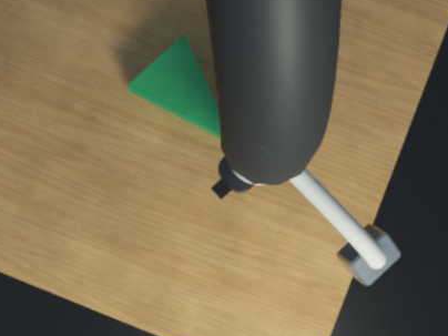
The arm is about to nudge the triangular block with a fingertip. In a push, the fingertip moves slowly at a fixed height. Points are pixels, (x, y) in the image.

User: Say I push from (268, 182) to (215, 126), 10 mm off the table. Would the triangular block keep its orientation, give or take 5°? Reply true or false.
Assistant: true
